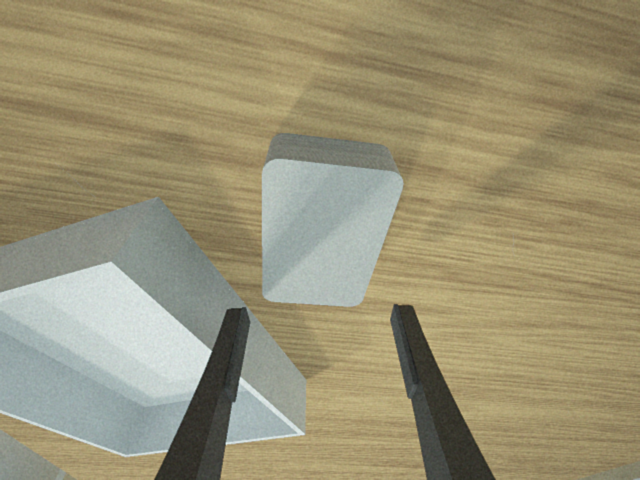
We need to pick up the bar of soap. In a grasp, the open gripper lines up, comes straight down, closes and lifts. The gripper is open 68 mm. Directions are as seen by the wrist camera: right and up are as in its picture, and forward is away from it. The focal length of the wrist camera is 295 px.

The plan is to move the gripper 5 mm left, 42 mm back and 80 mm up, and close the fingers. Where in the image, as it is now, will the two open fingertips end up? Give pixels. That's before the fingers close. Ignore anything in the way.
(201, 106) and (406, 102)

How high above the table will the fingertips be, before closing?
10 mm

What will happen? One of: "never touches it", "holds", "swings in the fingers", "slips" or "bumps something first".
never touches it

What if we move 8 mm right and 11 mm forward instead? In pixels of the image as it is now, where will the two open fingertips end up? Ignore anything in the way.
(268, 309) and (401, 306)
